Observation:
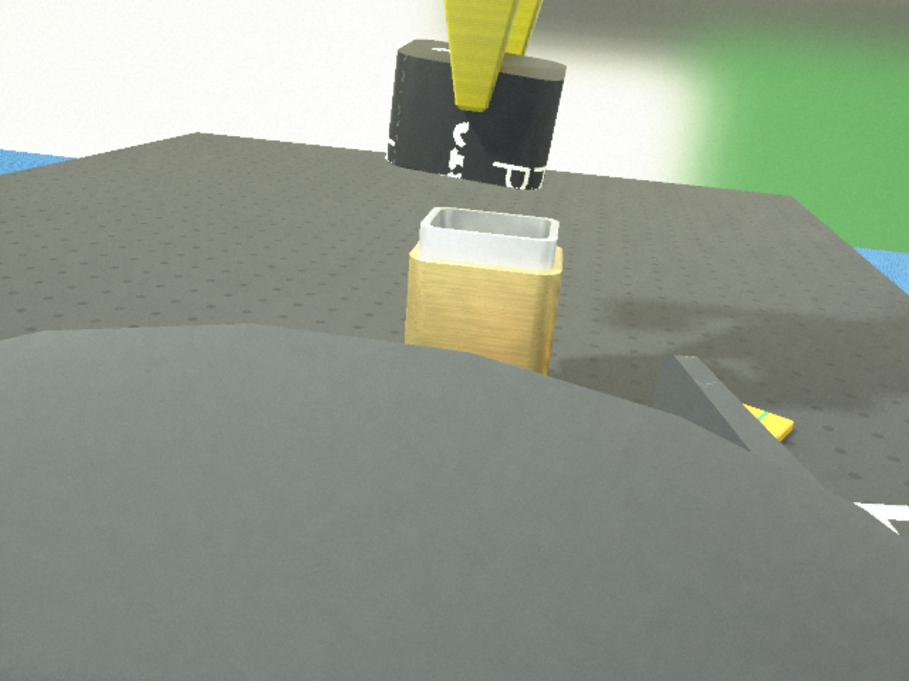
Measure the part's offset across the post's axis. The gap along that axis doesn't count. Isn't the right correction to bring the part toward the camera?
Yes
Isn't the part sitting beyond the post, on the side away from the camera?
Yes
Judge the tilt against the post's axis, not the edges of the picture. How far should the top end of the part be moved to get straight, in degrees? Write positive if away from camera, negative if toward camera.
+6.7°
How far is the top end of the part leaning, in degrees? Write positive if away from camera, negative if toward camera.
-6.7°
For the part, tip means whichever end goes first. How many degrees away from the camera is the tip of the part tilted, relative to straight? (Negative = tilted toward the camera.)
6.7°
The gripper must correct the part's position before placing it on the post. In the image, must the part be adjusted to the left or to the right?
To the right
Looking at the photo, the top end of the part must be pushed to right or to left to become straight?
left
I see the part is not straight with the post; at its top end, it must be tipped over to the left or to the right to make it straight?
It must be tipped to the left.
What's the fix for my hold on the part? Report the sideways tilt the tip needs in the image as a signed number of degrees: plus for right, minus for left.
4.2°
